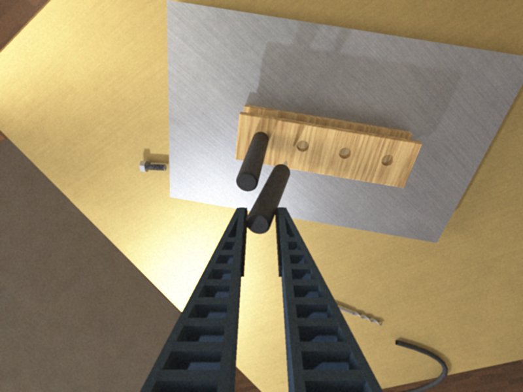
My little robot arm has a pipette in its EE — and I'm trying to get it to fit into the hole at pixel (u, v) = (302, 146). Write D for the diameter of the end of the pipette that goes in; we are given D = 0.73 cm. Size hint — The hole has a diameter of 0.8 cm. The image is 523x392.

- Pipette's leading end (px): [286, 161]
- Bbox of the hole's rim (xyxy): [296, 140, 308, 151]
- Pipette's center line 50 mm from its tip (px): [272, 191]
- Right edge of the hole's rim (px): [308, 146]
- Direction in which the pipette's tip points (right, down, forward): [0.22, -0.41, 0.88]
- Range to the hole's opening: 21.2 cm
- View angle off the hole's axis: 20.2°
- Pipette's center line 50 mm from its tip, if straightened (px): [283, 198]
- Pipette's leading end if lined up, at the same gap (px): [302, 149]
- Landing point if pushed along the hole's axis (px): [286, 158]
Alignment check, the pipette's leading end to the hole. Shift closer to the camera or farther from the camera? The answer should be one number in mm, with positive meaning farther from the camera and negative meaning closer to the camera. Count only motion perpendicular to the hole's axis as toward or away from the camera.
-9
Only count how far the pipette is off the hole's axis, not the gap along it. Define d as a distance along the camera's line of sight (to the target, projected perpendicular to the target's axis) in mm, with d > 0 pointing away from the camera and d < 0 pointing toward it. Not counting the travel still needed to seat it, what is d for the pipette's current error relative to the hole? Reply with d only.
9
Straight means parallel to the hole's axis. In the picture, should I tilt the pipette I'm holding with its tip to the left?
Yes
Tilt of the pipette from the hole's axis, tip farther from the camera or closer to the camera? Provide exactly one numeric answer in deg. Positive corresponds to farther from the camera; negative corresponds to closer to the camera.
+4.5
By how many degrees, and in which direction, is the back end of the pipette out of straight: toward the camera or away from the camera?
4.5°, toward the camera
